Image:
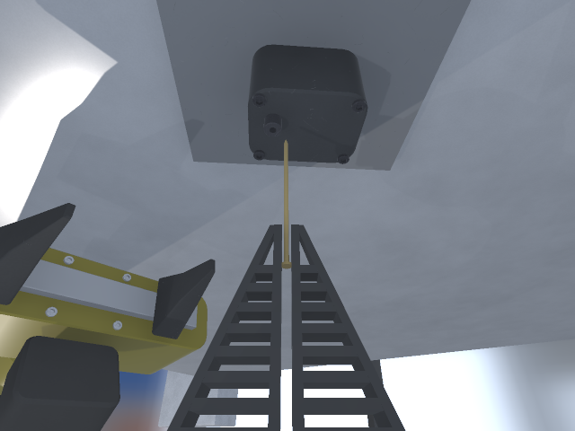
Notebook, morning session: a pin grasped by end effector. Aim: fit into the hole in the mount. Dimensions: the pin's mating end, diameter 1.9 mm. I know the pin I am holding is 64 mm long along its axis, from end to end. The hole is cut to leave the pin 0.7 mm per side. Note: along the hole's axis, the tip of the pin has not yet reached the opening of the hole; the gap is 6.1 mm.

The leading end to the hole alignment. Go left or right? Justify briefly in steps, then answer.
Leading end at x=285, y=139, hole at x=272, y=130
Gap along the axis ≈ 6.1 mm
Pushed straight in, it lands at x=285, y=130
Its miss has a component of 13.1 px right
Scale that way ≈ 2.12 px/mm
Offset = 13.1 / 2.12 = 6.2 mm
Answer: left

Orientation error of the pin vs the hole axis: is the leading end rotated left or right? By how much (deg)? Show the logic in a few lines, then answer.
Leading end at x=285, y=139
50 mm back along its center line: x=286, y=232
If it were straight, that would be at x=285, y=232
The difference has a component of 0.6 px right
At about 2.62 px/mm, that's 0.6 / 2.62 = 0.2 mm
Its tail end leans asin(0.2 / 50) = 0° that way
Answer: 0°

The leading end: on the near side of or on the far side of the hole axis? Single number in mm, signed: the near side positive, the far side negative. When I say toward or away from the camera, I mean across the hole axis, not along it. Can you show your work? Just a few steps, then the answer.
Leading end at x=285, y=139, hole at x=272, y=130
Gap along the axis ≈ 6.1 mm
Pushed straight in, it lands at x=285, y=130
Its miss has a component of 0.1 px to the far side
Scale that way ≈ 1.62 px/mm
Offset = 0.1 / 1.62 = 0.1 mm
Answer: -0.1
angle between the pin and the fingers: 1°
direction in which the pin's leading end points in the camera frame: [-0.01, -0.83, 0.56]
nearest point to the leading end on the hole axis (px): x=272, y=139
